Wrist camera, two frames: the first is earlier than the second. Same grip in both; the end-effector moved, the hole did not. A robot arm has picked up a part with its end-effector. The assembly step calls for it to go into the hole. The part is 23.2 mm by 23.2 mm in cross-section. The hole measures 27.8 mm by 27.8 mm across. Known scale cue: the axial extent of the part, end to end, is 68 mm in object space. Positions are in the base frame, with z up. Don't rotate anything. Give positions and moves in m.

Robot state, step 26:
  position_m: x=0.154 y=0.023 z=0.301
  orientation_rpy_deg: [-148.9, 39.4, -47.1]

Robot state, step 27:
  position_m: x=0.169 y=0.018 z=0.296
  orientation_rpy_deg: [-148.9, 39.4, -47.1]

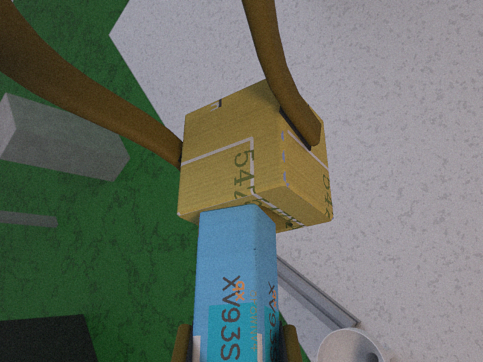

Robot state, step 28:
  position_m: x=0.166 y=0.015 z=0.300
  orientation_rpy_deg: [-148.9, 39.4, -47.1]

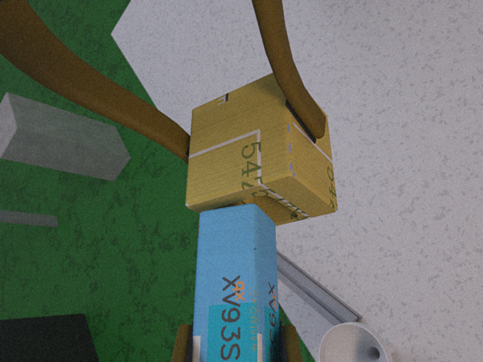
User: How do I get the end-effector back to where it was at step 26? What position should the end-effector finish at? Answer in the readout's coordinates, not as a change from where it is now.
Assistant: x=0.154 y=0.023 z=0.301
